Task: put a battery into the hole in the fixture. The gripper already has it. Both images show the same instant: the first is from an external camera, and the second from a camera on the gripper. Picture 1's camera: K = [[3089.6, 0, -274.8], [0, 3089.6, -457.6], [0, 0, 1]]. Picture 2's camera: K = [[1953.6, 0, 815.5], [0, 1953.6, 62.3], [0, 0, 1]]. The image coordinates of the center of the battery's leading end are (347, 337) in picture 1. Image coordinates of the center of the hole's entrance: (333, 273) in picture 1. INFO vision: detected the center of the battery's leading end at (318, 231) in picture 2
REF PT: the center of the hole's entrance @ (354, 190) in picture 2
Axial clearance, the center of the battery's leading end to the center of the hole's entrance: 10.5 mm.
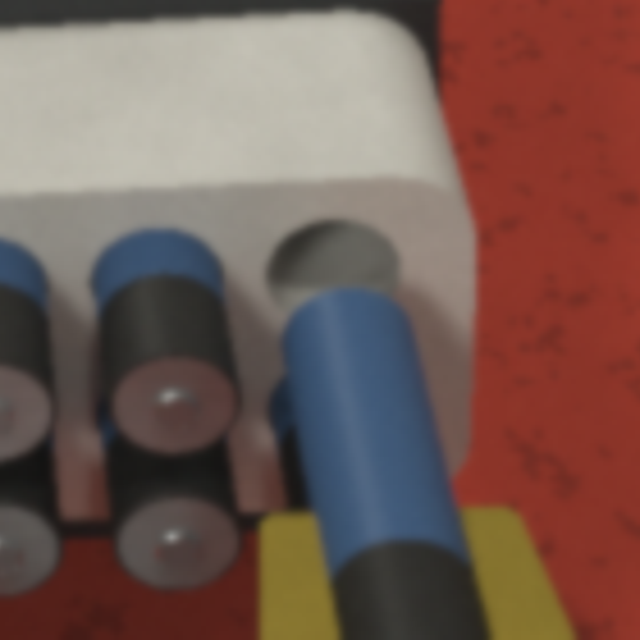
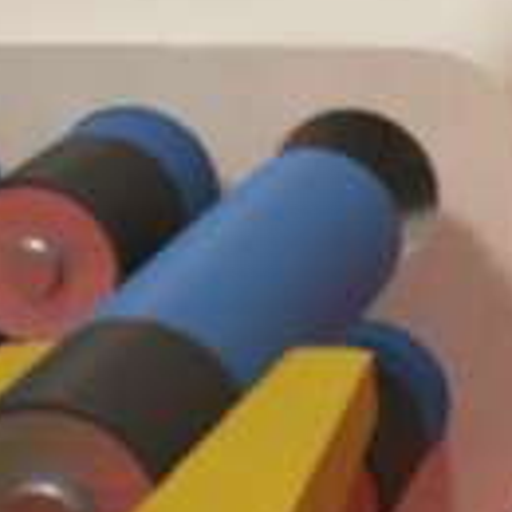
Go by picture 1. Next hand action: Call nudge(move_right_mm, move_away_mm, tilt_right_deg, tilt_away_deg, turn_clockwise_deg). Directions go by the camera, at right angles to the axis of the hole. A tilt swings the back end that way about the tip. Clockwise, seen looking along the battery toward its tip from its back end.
nudge(0.0, -0.1, 0, 0, 0)
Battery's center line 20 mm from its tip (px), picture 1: (375, 468)
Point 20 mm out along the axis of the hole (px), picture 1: (360, 396)
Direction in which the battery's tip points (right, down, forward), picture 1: [0.04, -0.44, 0.90]
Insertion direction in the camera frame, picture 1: [0.03, -0.44, 0.90]
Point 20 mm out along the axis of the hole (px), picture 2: (280, 270)
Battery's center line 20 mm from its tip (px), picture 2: (233, 322)
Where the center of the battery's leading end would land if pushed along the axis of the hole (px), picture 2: (354, 192)
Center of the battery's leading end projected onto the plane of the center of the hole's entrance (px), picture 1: (333, 274)
